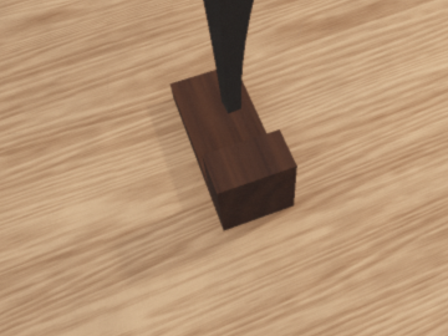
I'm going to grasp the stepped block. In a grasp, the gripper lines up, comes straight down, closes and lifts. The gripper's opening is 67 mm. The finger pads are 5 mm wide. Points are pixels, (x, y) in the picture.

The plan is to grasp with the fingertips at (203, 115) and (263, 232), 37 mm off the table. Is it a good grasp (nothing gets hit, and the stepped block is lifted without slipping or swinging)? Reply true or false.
true
